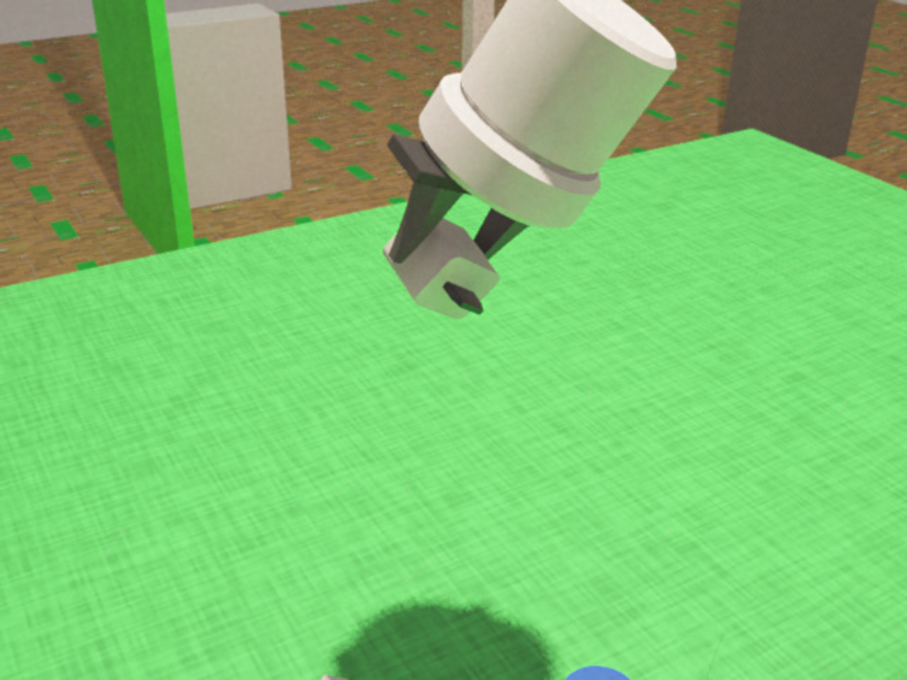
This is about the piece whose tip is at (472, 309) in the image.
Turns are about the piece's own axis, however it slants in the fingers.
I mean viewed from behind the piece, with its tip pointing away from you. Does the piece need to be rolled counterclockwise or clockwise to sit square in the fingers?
clockwise
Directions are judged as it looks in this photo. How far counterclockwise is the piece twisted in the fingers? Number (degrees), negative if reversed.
-12
